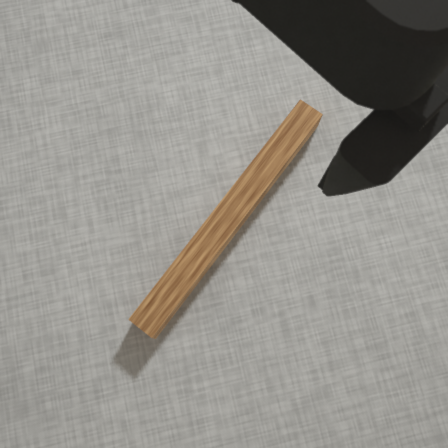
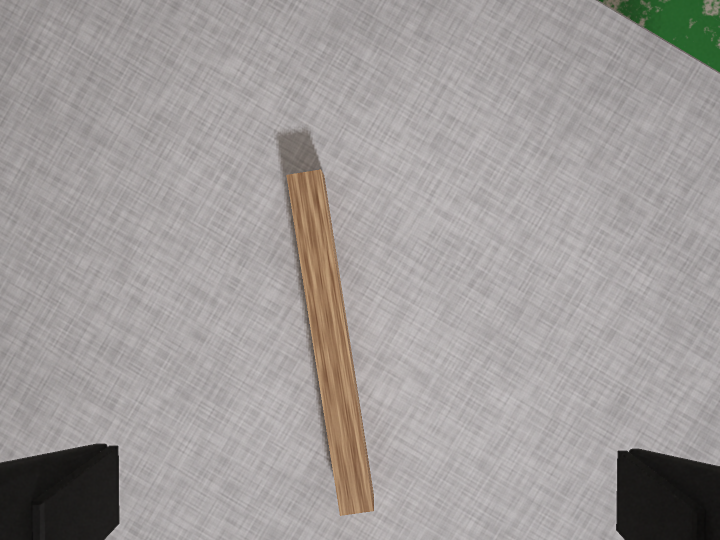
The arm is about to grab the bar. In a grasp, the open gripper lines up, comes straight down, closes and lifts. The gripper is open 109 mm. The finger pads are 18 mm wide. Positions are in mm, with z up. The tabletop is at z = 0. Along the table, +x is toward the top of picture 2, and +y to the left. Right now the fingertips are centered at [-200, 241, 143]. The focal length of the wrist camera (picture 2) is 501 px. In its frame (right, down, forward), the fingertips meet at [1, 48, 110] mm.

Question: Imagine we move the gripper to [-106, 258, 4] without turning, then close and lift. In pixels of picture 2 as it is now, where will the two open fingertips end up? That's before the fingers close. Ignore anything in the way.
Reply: [223, 168] and [444, 168]

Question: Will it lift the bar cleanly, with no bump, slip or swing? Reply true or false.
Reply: true

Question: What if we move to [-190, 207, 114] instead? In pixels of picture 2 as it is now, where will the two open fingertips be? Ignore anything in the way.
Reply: [291, 401] and [689, 405]

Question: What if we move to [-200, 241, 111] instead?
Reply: [176, 433] and [559, 436]

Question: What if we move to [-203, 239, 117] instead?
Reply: [175, 453] and [577, 457]

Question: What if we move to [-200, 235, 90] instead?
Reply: [219, 411] and [556, 414]

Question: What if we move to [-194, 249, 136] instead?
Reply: [101, 443] and [565, 447]

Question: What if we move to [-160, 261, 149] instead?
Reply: [7, 306] and [531, 308]
